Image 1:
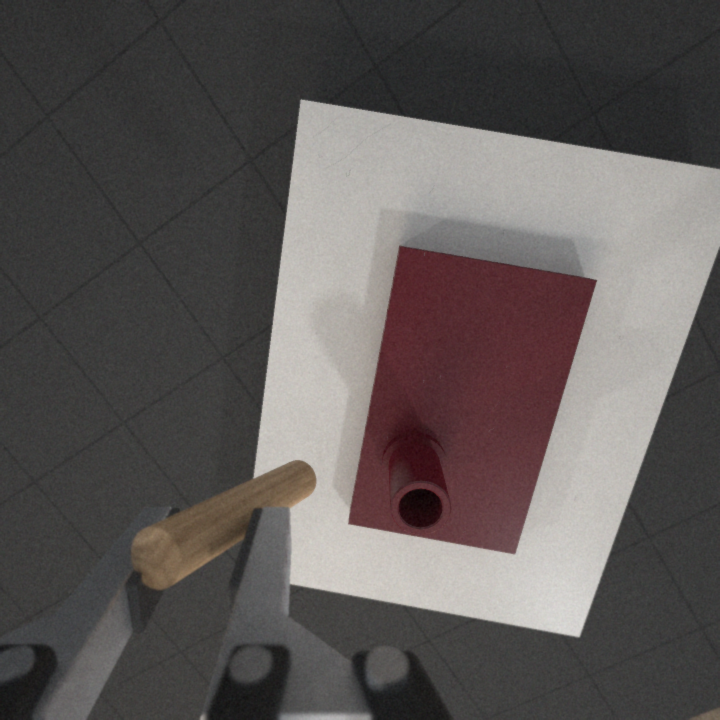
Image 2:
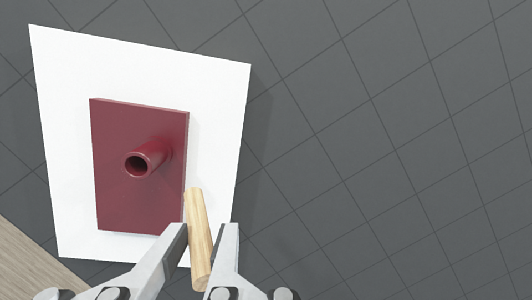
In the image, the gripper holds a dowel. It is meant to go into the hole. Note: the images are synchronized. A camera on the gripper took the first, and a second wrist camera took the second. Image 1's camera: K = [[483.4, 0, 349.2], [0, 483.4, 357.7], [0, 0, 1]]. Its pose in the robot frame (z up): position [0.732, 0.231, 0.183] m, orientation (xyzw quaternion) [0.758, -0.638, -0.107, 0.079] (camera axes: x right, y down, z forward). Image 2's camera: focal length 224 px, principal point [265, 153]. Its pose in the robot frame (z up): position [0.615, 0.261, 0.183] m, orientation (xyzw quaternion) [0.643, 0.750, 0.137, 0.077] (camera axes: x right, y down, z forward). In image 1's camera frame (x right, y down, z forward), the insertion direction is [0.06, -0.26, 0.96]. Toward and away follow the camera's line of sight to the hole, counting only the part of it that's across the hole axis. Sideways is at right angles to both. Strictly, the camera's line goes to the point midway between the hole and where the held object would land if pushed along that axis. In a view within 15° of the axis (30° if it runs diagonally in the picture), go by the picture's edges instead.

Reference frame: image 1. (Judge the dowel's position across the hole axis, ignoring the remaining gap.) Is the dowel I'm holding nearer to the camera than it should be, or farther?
It's nearer than it should be.
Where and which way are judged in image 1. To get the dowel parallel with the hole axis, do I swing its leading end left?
yes
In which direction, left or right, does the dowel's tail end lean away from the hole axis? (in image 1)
left
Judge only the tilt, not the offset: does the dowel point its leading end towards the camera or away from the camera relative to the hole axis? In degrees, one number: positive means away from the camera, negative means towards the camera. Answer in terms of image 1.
13
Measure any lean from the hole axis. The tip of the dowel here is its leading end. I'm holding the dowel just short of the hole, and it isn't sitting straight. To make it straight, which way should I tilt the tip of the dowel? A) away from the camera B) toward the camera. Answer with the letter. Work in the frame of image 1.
B
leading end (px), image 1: [298, 479]
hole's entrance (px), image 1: [420, 508]
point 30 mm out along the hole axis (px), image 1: [433, 593]
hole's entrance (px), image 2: [136, 166]
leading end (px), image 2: [193, 194]
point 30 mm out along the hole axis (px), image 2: [97, 194]
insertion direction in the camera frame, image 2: [-0.06, -0.30, 0.95]
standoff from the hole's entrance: 0.84 cm
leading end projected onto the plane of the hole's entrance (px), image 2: [197, 186]
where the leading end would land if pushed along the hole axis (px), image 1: [304, 462]
